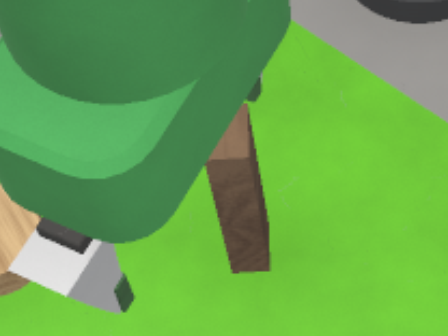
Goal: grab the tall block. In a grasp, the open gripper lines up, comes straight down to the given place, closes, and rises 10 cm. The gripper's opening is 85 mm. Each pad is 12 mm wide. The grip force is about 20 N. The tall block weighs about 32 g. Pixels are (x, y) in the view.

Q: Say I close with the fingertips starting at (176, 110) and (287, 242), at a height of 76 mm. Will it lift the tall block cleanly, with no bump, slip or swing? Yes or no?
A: Yes
